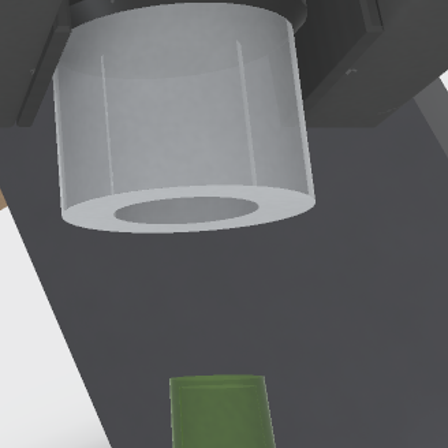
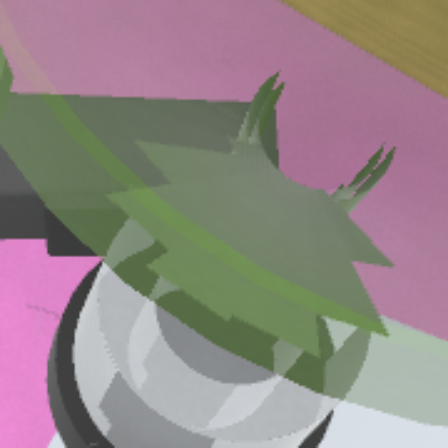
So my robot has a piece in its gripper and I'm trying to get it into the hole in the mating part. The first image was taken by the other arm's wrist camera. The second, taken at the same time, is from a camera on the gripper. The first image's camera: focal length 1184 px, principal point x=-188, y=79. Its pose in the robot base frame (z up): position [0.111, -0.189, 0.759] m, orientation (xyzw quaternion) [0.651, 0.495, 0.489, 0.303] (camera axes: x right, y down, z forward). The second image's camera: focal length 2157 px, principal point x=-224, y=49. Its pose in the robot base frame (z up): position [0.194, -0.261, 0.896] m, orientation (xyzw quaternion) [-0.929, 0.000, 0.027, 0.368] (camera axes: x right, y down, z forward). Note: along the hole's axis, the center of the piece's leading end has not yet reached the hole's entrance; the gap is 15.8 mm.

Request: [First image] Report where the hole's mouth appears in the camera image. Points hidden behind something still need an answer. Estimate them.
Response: x=185, y=211
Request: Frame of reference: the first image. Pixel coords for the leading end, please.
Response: x=216, y=377
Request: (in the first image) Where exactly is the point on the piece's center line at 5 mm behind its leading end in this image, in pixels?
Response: x=222, y=434
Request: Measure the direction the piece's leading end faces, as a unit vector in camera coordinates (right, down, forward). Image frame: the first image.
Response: [-0.01, -0.95, 0.30]
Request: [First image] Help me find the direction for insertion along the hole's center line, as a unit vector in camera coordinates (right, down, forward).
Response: [0.00, -0.95, 0.30]
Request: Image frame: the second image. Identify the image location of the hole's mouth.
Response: x=234, y=307
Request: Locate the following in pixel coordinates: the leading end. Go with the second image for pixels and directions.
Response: x=255, y=237
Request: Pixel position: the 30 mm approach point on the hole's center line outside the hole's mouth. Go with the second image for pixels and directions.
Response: x=311, y=189
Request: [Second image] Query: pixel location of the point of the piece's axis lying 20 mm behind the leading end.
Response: x=311, y=146
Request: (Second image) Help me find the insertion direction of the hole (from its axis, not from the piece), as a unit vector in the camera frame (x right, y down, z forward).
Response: [0.00, 0.40, 0.92]
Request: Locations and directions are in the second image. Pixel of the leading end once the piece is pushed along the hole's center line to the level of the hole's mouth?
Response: x=219, y=295
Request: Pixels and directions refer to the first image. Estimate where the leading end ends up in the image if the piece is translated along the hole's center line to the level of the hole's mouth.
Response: x=199, y=208
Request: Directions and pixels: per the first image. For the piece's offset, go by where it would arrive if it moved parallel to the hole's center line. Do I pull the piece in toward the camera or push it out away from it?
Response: Push it out away from the camera, 0.9 mm.
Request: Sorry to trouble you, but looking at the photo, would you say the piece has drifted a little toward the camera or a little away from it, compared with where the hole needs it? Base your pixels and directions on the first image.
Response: toward
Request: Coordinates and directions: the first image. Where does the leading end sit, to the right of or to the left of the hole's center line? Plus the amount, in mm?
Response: 1.3 mm right
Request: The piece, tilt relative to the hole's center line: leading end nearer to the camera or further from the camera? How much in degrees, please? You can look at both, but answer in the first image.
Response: 0 degrees
